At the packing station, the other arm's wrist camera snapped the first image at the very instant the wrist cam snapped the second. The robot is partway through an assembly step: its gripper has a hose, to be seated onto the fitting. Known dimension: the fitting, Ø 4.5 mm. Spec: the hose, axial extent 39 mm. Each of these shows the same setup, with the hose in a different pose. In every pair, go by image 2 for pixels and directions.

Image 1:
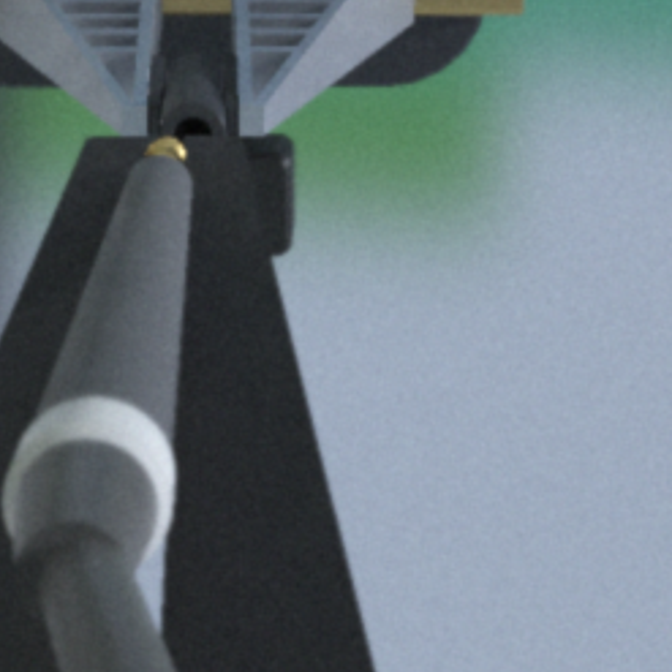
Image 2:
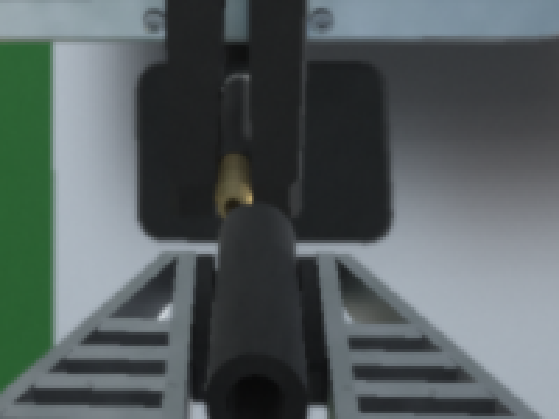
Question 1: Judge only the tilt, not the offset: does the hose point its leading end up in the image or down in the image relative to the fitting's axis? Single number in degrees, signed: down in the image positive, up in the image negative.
-6

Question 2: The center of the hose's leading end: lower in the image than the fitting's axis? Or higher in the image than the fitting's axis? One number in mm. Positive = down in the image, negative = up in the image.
0

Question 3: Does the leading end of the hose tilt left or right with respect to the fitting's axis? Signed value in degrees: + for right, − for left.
0

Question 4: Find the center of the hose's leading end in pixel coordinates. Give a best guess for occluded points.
(257, 239)

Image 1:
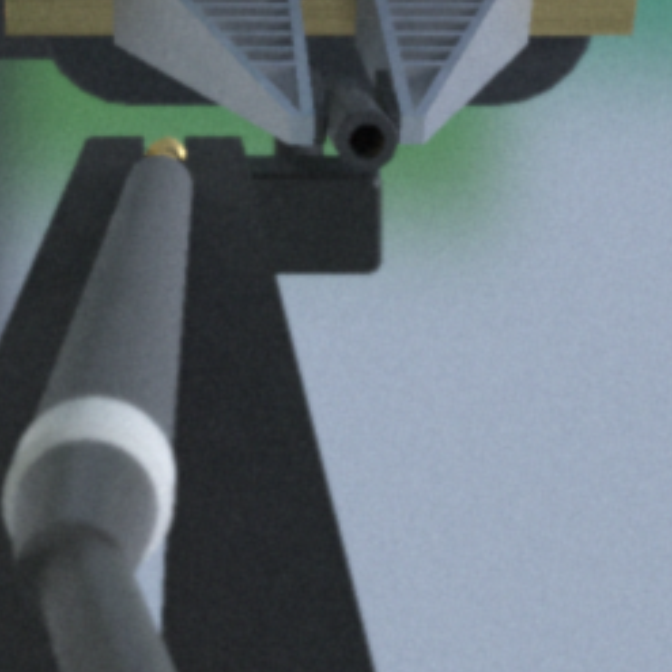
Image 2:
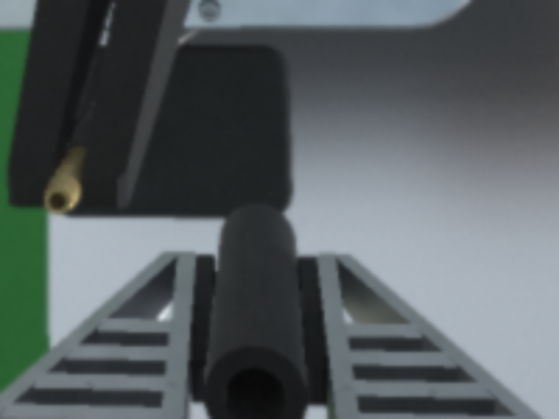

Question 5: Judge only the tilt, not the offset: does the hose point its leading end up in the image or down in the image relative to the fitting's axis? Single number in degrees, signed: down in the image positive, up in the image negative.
-3

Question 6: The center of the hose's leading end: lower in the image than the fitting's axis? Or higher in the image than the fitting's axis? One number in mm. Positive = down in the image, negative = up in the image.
-2

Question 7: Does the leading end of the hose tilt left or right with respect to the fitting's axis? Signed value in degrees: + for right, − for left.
1

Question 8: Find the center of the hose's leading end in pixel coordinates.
(257, 241)

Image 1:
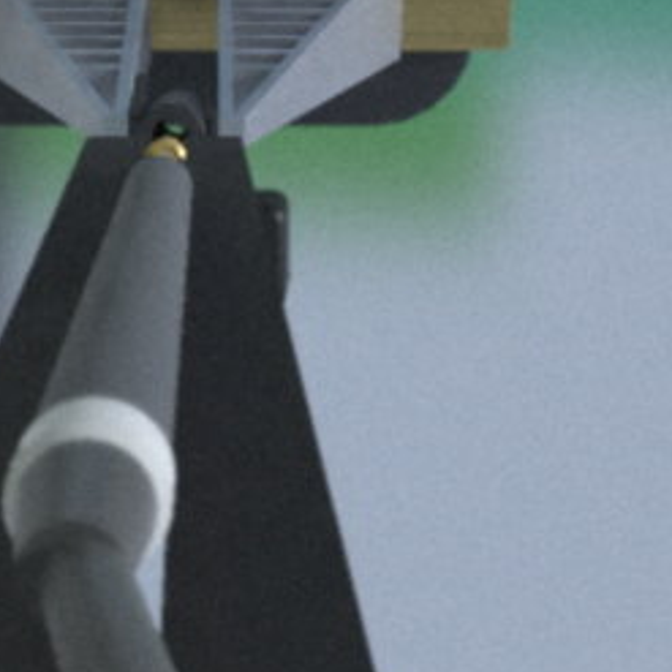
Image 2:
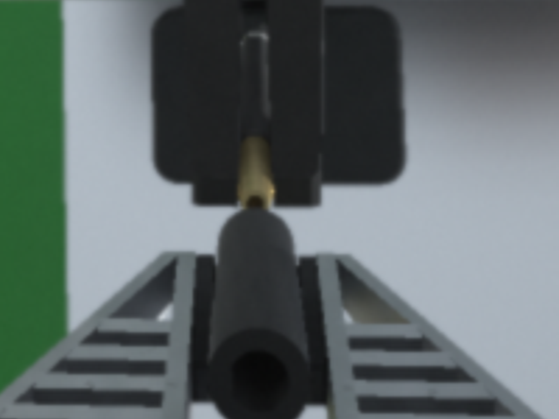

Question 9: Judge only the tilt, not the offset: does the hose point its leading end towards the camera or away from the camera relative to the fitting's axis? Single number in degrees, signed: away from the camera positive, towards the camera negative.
3

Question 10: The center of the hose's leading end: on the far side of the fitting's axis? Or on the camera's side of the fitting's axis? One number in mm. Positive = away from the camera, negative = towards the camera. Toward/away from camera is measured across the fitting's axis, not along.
0

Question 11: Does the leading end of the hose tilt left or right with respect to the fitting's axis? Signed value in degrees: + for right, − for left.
0

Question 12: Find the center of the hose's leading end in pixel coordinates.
(255, 245)

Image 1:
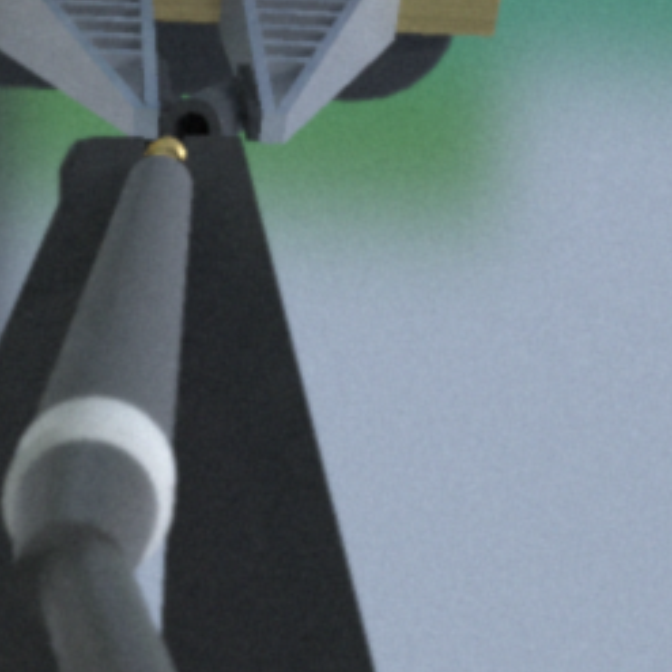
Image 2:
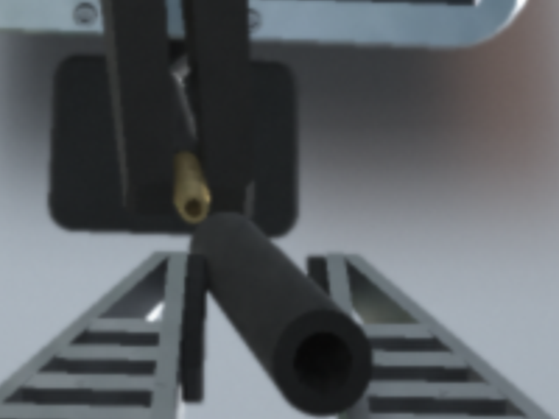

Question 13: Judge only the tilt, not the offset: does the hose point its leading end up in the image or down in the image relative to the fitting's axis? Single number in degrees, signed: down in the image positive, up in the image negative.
2

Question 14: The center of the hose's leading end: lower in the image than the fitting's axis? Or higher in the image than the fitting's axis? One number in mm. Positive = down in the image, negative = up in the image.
0

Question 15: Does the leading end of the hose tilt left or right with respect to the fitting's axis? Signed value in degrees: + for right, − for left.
-7

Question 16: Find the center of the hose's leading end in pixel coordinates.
(225, 250)

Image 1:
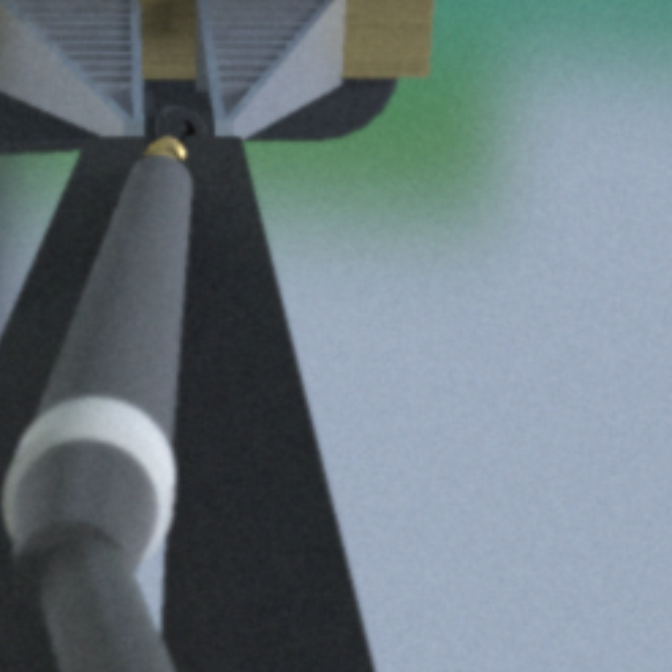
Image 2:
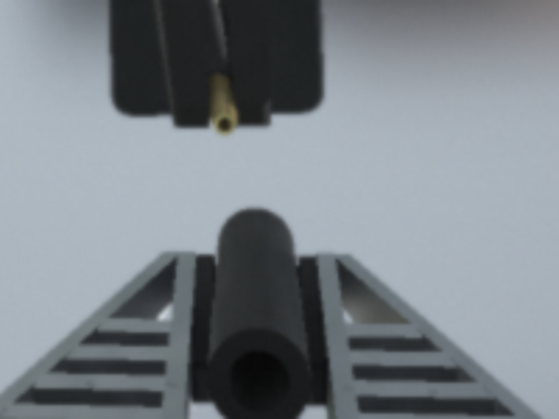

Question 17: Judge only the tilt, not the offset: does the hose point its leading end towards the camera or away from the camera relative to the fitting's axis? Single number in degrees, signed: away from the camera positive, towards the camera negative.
6

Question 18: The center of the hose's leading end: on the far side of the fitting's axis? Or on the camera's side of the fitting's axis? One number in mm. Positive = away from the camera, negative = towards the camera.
-6

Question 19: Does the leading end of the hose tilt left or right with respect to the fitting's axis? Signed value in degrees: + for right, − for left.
3

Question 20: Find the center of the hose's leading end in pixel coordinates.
(255, 245)

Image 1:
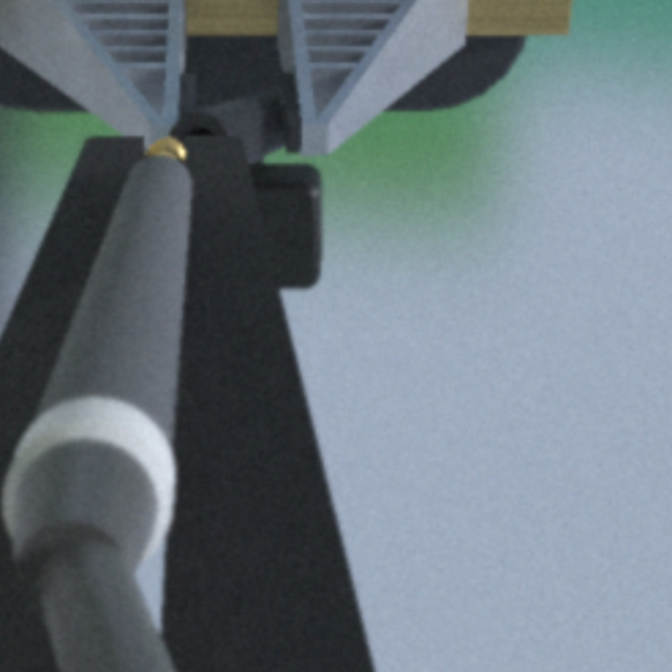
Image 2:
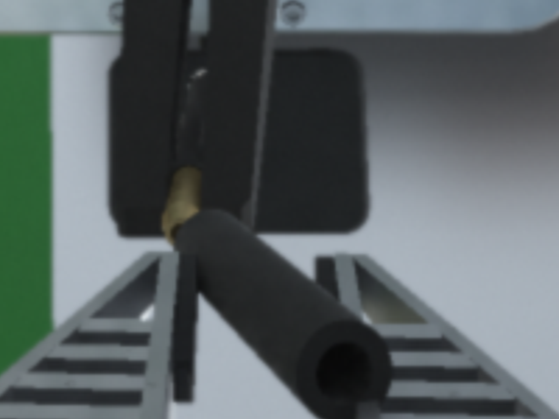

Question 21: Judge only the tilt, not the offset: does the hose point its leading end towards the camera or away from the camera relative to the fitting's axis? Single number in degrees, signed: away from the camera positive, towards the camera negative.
4

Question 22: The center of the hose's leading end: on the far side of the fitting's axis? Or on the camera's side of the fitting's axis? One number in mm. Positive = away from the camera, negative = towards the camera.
-1

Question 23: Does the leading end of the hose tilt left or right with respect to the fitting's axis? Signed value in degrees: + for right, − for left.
-18

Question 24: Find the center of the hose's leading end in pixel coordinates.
(209, 247)
